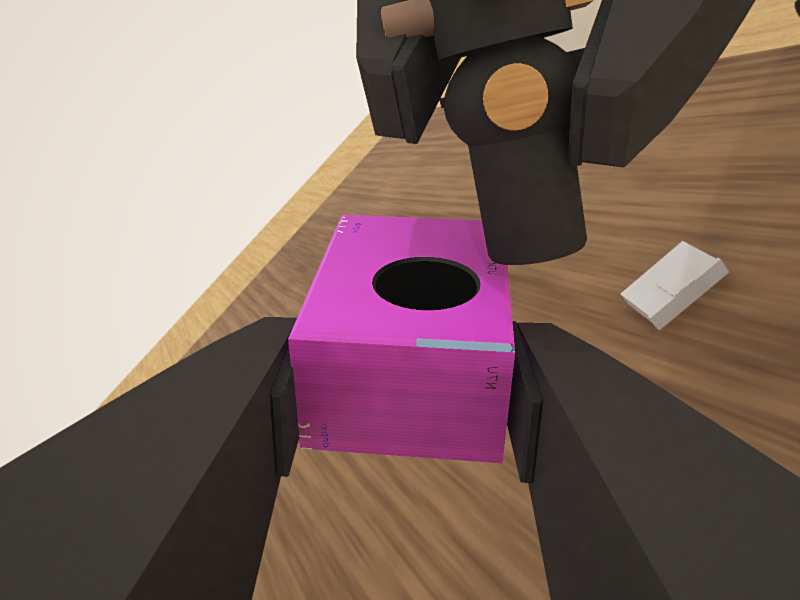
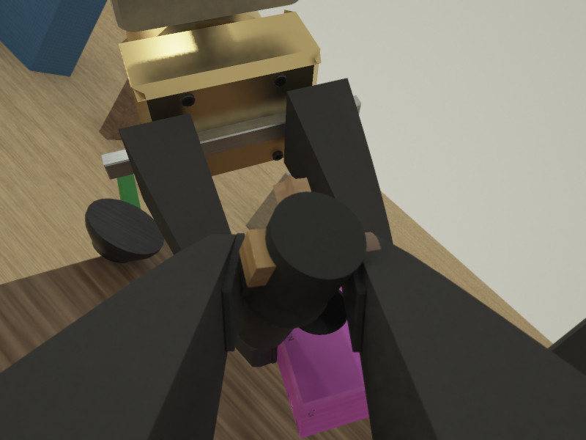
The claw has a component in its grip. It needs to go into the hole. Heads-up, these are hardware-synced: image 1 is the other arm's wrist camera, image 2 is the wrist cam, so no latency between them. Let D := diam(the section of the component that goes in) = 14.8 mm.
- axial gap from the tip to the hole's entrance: 5 mm
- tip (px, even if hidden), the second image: (261, 321)
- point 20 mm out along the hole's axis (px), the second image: (322, 262)
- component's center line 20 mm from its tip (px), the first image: (515, 116)
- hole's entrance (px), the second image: (319, 307)
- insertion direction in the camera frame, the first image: [0.00, 0.85, 0.52]
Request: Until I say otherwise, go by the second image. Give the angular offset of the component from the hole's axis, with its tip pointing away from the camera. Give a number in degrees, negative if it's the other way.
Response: 9
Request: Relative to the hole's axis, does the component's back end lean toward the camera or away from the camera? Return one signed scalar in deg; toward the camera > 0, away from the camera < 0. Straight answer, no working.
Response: 9
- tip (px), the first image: (537, 250)
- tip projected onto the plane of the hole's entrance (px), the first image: (534, 278)
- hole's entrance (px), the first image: (426, 281)
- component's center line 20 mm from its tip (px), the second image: (283, 288)
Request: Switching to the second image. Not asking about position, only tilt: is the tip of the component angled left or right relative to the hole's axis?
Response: left
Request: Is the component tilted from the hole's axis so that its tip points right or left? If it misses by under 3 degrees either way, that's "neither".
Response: left
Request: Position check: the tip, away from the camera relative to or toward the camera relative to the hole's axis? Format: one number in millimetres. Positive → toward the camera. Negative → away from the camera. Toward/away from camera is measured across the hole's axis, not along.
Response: 7
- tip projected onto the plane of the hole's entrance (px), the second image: (262, 331)
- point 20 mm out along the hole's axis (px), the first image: (429, 155)
